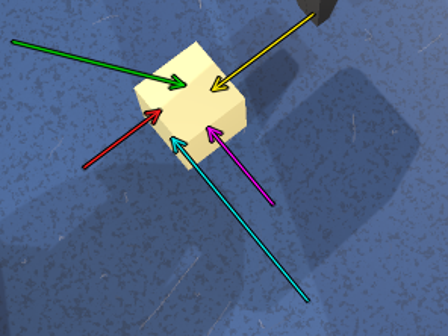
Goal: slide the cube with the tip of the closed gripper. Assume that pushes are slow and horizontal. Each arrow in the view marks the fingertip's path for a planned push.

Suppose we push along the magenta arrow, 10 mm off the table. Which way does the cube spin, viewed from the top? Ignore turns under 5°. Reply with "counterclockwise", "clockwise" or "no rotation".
no rotation
